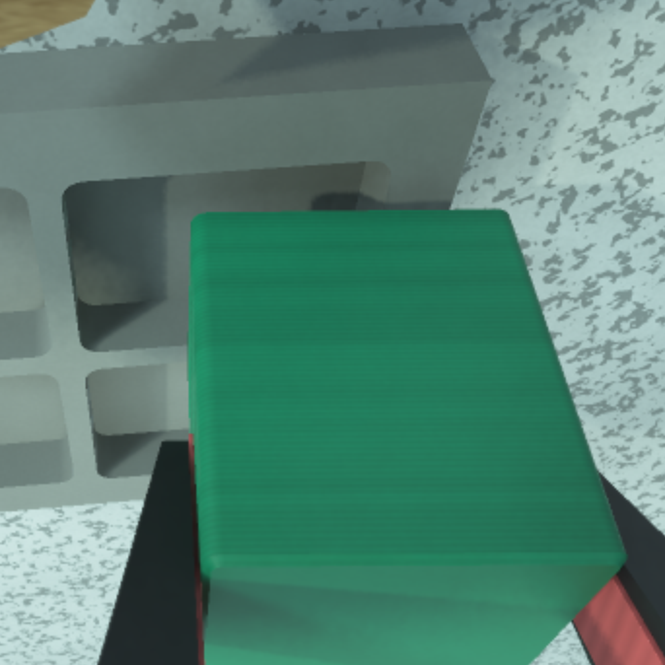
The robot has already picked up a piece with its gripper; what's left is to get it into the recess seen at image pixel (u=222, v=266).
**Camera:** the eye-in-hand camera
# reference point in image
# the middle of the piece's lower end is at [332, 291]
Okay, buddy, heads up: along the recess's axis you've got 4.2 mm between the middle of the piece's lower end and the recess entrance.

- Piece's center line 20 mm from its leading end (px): [352, 412]
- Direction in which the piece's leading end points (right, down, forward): [0.00, -0.80, 0.60]
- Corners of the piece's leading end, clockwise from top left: [197, 212], [503, 209], [444, 356], [193, 359]
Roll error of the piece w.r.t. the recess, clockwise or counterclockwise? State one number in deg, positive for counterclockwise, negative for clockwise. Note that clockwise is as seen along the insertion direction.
0
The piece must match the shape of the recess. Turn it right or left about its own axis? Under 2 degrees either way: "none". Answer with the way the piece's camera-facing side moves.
none
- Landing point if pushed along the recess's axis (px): [326, 269]
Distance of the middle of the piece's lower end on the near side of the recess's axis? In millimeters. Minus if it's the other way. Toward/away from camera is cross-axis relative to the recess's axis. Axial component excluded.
-5.8
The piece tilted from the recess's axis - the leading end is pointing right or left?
Right
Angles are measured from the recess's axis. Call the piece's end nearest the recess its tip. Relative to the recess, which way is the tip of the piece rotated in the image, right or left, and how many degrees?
Right, 5 degrees
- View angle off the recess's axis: 47 degrees
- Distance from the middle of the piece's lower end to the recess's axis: 14.9 mm
